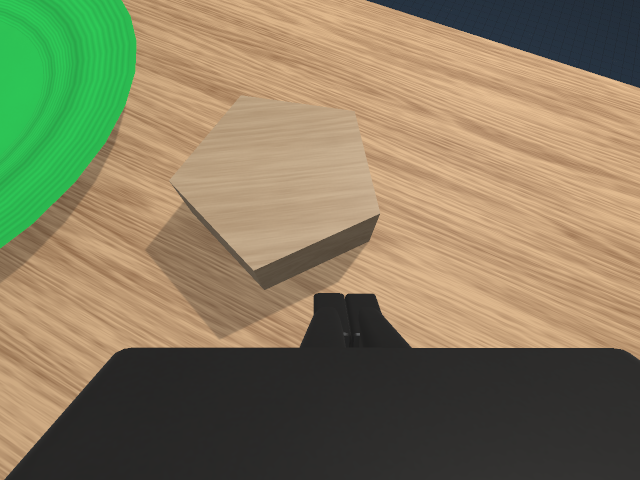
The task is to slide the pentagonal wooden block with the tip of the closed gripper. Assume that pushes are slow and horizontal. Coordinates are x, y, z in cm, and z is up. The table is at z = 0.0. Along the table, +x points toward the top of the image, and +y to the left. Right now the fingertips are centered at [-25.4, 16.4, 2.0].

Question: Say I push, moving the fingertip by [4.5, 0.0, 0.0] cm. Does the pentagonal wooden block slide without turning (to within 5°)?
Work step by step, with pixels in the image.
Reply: The push goes from [343, 318] to [339, 204].
In the image, it goes mostly up.
The center of mass is at [283, 186]. Projected to the push's height, it's at [281, 177].
The push's line passes right of the center of mass.
Pushing up, right of the center of mass, turns it counterclockwise.
Answer: No

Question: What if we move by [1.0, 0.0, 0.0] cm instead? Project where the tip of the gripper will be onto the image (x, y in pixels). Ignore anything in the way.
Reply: [342, 288]

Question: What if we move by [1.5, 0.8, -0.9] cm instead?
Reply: [320, 283]
